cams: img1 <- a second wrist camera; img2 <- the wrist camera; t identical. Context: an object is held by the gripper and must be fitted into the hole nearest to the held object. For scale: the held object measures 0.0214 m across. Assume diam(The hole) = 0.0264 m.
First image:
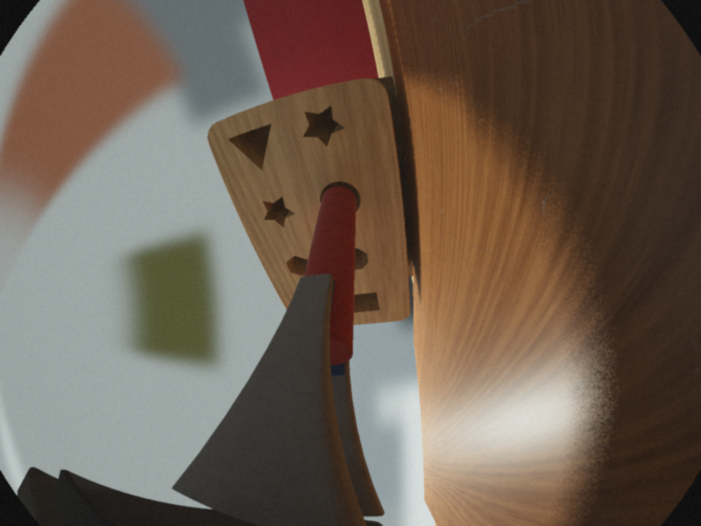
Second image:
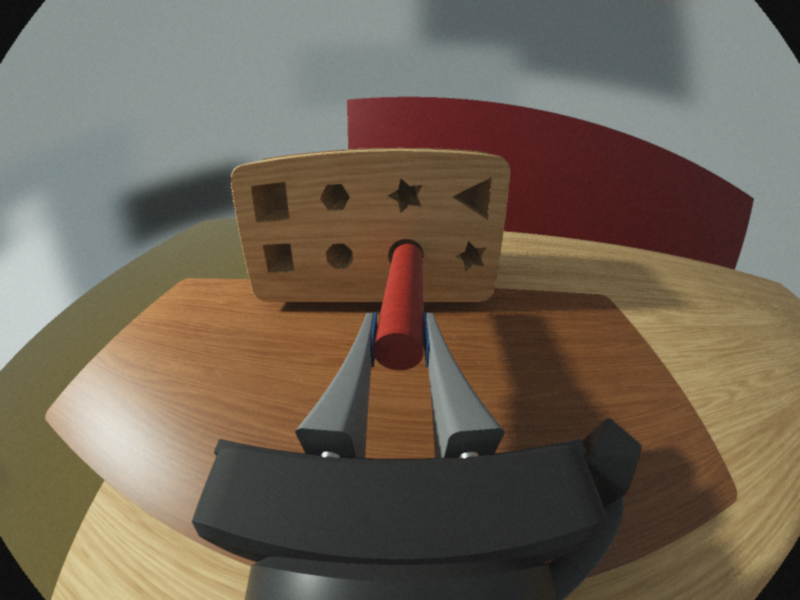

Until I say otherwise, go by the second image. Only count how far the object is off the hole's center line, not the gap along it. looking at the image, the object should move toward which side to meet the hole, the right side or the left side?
the left side
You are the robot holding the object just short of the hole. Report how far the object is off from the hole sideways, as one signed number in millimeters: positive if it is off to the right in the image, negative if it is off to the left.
+1 mm
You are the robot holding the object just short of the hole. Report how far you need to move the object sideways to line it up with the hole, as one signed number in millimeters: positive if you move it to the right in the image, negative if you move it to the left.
-1 mm
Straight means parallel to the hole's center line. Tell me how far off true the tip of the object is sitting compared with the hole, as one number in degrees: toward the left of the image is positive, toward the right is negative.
-4°
